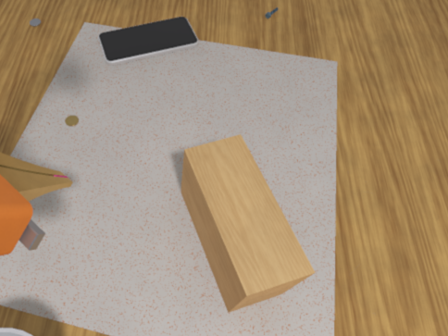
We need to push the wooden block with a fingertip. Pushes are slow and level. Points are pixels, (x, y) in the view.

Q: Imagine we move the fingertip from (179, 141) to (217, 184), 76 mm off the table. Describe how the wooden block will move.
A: It slides along with almost no turn.
